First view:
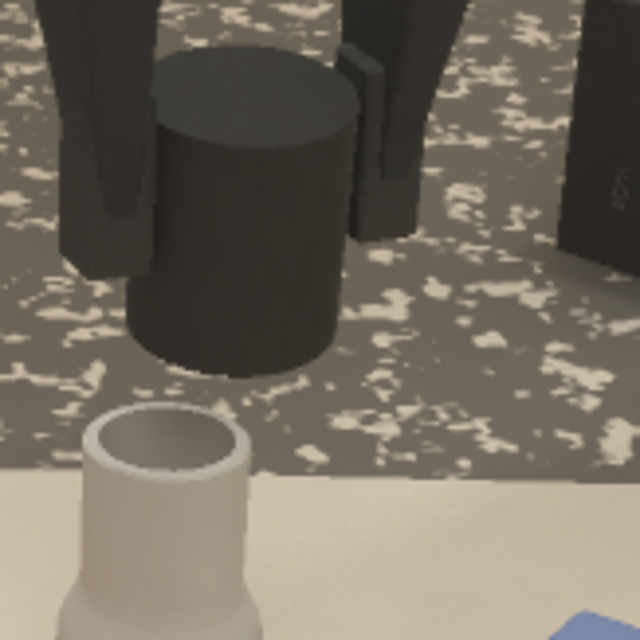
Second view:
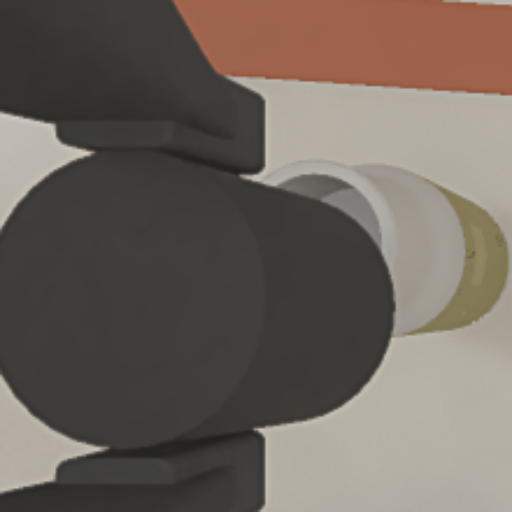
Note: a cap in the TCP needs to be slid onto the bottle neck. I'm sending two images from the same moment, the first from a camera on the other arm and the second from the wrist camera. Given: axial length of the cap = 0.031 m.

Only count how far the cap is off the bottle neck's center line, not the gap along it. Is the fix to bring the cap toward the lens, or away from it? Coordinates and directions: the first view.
Toward the lens, 4.9 mm.

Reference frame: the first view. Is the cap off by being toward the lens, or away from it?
Away from the lens, 4.9 mm.

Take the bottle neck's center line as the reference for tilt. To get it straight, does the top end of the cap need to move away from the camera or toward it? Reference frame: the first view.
Away

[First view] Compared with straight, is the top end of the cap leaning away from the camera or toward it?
Toward

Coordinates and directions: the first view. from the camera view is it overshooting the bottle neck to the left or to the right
to the right

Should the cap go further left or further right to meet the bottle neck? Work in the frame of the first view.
left

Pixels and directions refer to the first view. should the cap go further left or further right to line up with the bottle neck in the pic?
further left
